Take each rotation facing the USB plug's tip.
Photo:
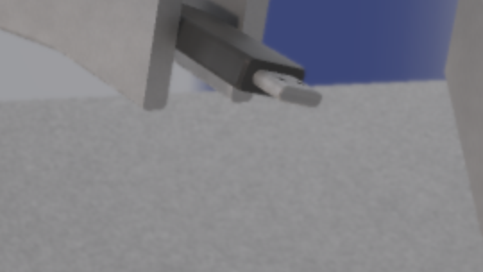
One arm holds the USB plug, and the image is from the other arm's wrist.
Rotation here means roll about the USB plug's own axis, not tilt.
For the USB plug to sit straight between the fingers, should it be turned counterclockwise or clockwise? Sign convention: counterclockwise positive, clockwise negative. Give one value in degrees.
13
